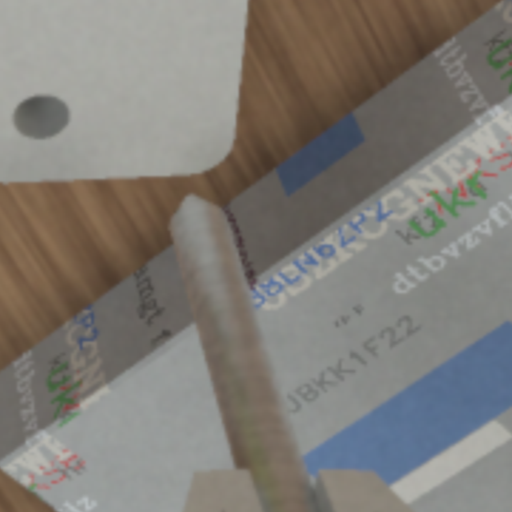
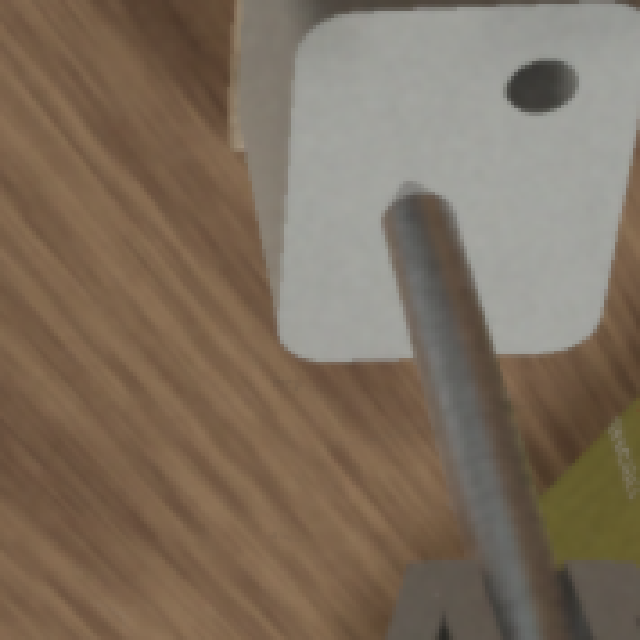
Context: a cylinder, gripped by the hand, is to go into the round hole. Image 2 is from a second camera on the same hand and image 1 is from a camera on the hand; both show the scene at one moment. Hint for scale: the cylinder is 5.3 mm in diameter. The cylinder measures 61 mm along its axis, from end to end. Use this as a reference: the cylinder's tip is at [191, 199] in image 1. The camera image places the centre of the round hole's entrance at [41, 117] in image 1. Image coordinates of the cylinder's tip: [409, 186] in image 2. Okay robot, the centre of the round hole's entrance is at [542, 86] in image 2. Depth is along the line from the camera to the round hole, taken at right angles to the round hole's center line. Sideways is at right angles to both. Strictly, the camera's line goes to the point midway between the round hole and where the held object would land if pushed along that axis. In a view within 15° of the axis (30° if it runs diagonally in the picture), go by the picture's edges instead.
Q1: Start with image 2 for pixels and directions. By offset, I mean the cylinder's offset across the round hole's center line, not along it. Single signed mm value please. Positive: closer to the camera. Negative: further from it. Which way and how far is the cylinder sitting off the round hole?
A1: 5.1
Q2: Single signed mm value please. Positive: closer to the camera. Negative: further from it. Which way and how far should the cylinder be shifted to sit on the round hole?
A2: -5.1
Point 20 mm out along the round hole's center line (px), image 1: [70, 266]
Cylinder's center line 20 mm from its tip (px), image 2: [471, 415]
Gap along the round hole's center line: 11.0 mm
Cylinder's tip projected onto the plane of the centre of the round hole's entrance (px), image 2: [380, 81]
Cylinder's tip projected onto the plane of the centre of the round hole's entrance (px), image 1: [168, 121]
